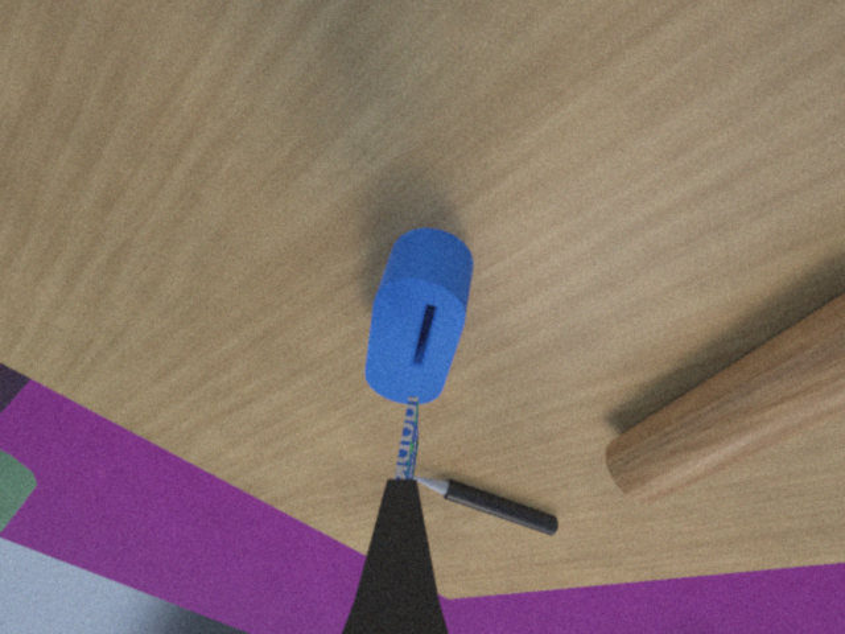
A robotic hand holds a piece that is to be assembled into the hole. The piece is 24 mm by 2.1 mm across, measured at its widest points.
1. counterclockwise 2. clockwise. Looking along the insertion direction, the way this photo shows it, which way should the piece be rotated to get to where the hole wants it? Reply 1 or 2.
2
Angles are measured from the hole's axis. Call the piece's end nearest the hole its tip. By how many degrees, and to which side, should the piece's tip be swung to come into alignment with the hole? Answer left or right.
3 degrees, right
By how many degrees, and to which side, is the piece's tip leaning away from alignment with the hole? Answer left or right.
3 degrees, left
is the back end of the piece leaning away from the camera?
yes
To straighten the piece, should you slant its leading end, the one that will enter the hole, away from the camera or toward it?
away
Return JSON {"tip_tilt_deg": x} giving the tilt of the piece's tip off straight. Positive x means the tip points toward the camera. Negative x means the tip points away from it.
{"tip_tilt_deg": 5}
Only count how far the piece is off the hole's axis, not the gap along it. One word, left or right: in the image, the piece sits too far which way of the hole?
right
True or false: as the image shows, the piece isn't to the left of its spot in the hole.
True
